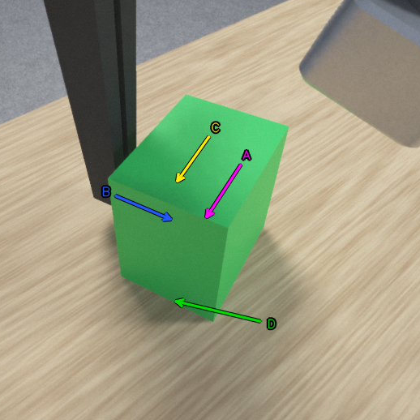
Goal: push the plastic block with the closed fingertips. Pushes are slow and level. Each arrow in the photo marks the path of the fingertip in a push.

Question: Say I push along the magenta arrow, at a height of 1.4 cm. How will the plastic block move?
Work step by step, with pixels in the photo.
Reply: The push goes from (240, 165) to (206, 216).
In the photo, it goes mostly down.
The center of mass is at (199, 206). Projected to the push's height, it's at (197, 232).
The push's line passes through the center of mass.
Pushing down, through the center of mass, slides it with almost no turn.
Answer: It slides along with almost no turn.
